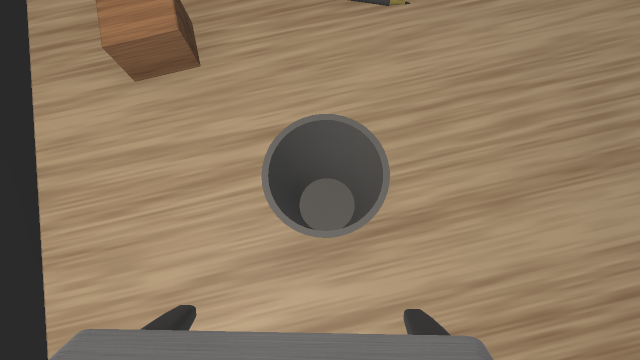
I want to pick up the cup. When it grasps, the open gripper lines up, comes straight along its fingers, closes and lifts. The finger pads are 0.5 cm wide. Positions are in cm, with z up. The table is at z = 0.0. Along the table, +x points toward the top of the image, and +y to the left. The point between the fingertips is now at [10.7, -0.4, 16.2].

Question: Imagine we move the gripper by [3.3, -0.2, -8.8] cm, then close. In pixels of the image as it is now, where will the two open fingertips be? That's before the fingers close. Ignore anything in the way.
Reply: [254, 239] and [376, 240]

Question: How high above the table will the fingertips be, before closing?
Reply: 7.4 cm

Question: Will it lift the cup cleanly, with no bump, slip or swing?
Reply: No.

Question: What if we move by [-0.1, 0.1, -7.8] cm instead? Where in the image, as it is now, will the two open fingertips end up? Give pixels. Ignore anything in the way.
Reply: [242, 305] and [374, 307]

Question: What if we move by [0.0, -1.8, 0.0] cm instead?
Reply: [251, 312] and [460, 315]

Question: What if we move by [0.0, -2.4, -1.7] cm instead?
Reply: [276, 309] and [463, 312]

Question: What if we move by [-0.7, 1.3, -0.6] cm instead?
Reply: [160, 333] and [360, 336]

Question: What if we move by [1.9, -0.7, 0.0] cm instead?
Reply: [220, 252] and [421, 255]

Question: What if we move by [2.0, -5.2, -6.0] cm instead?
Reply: [348, 259] and [492, 261]

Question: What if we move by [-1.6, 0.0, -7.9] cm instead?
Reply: [243, 336] and [378, 339]
